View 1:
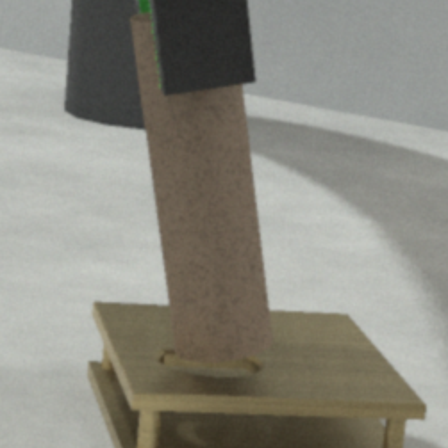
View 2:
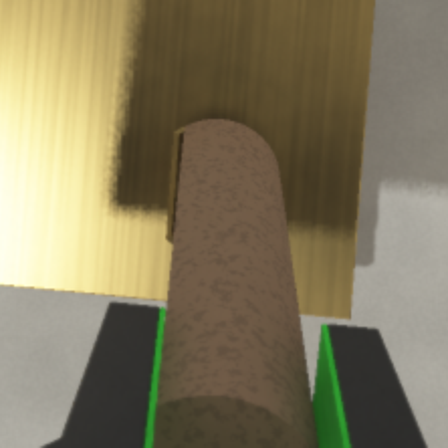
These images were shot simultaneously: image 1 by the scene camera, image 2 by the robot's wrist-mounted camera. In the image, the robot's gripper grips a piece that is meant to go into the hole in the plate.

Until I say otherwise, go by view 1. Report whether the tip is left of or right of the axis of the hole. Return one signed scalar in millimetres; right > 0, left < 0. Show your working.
Tip at (224, 346), hole at (209, 360)
Gap along the axis ≈ 4.1 mm
Pushed straight in, it lands at (222, 361)
Its miss has a component of 12.7 px right
Scale that way ≈ 4.04 px/mm
Offset = 12.7 / 4.04 = 3.1 mm
Answer: +3.1
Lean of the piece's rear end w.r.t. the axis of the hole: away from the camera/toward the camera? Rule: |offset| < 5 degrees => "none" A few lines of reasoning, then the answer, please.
If it were straight, the piece would be seen about 74° from end-on
It's seen about 72° from end-on
Its rear end leans 74 - 72 = 2° toward the camera, so its tip points away from the camera
Answer: none
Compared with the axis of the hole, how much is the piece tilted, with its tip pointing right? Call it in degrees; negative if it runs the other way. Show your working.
Tip at (224, 346)
50 mm back along its center line: (199, 150)
If it were straight, that would be at (244, 148)
The difference has a component of 44.5 px left
At about 4.16 px/mm, that's 44.5 / 4.16 = 10.7 mm
Its rear end leans asin(10.7 / 50) = 12° that way, so its tip points right
Answer: +12
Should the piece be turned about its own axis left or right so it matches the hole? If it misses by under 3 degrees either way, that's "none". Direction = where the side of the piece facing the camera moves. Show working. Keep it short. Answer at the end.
Across its tip, its midline runs from (176, 354) to (271, 338)
Matched to the hole, that would run from (176, 354) to (271, 338)
So it's rolled about 0°
Answer: none
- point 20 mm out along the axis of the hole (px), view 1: (217, 282)
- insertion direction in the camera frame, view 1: [-0.11, 0.96, 0.26]
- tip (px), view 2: (216, 178)
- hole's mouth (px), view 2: (211, 189)
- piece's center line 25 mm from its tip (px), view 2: (215, 239)
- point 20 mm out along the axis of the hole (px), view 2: (212, 213)
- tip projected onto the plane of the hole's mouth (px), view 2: (216, 174)
